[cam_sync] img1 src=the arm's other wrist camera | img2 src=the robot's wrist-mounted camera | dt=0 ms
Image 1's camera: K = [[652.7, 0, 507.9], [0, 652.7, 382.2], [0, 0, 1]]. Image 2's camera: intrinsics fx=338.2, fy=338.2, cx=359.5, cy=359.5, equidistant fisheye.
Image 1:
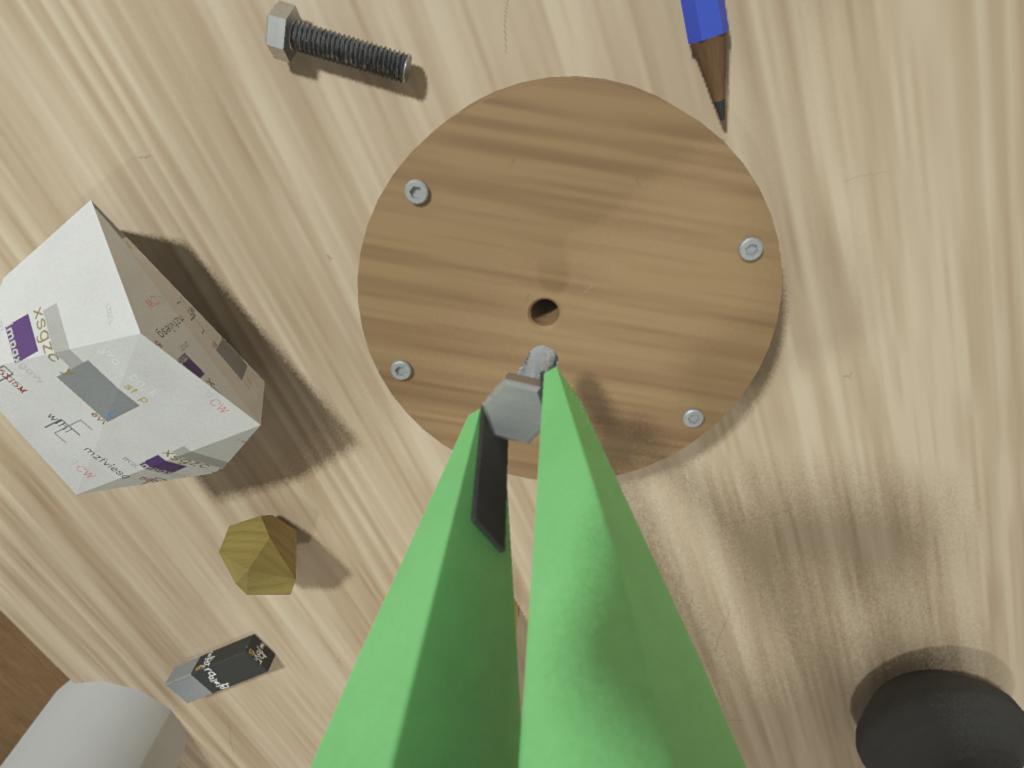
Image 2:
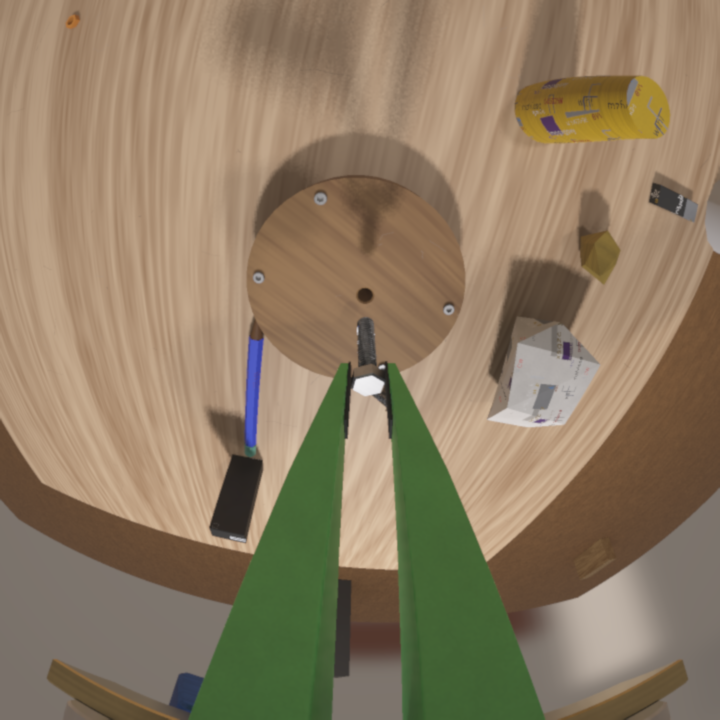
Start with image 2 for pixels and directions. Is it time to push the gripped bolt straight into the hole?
Not yet. Swing the gripped bolt's rear end 12° closer to the camera, pivoting on its tip. Then slide it straight in.
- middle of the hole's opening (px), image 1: (544, 313)
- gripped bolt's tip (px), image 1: (543, 360)
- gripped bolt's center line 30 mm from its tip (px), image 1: (522, 400)
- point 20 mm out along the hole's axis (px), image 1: (544, 342)
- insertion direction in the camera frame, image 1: [0.06, -0.47, 0.88]
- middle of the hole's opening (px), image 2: (365, 295)
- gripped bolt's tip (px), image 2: (365, 322)
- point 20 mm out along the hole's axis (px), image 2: (365, 311)
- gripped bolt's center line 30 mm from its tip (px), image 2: (367, 371)
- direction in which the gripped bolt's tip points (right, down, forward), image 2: [-0.02, -0.73, 0.69]
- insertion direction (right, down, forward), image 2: [0.01, -0.57, 0.82]
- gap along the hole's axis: 31.2 mm
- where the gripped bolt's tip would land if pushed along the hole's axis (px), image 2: (365, 296)
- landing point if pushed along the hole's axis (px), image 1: (544, 312)
